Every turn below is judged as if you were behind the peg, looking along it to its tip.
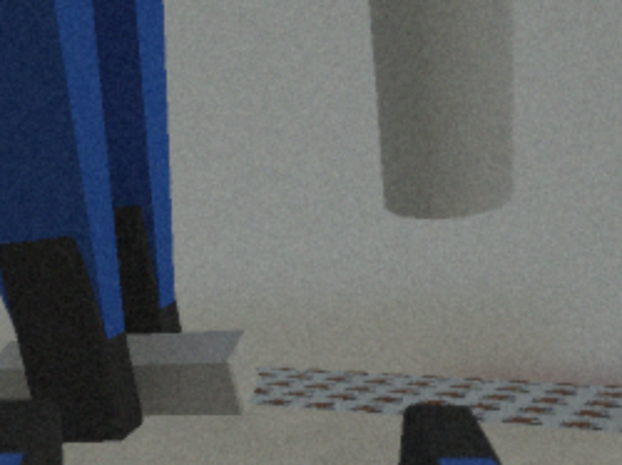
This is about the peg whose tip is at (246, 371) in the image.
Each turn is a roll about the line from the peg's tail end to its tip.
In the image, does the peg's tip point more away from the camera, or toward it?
Toward

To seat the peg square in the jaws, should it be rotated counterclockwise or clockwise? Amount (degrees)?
Counterclockwise, 16°
